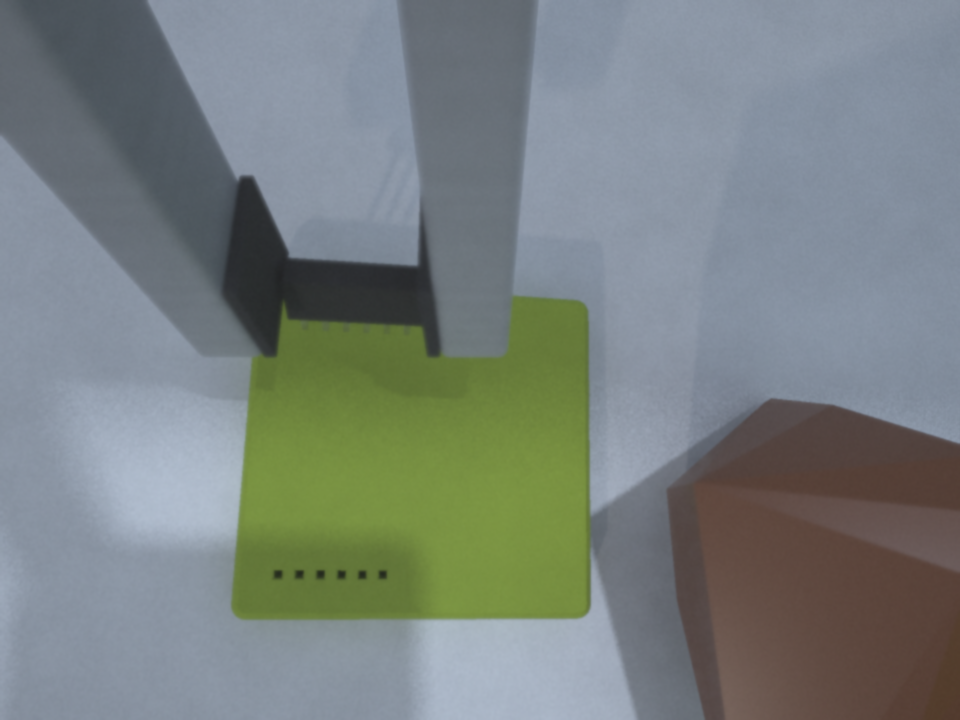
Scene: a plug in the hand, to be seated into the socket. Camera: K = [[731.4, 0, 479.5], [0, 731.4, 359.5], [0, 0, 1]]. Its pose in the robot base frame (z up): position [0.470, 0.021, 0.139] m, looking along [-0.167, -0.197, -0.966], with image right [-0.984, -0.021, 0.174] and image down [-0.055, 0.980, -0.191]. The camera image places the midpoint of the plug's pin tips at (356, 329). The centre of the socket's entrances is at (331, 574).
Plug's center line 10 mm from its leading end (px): (356, 303)
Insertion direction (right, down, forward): [-0.17, 0.19, 0.97]
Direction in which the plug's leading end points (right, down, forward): [-0.15, 0.40, 0.91]
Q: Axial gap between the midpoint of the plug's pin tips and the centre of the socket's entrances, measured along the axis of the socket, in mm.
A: Hard to tell from nearly end-on: roughly 0 to 10 mm. A side view would help.
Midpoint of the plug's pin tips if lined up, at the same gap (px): (330, 577)
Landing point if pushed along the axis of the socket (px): (356, 335)
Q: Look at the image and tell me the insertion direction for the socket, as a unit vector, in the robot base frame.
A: [0.00, 0.00, -1.00]
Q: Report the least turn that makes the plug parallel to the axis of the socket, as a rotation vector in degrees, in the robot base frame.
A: [-12, -1, 0]
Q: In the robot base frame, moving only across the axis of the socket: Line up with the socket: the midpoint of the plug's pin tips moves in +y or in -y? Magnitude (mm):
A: +y, 41.7 mm
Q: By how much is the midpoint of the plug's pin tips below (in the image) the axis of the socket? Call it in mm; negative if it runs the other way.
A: -41.7
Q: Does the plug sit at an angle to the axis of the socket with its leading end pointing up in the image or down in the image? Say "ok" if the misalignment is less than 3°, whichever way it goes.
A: Down
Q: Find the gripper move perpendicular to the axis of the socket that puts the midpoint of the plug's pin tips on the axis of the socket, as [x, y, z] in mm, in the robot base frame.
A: [2.0, 41.7, 0.0]
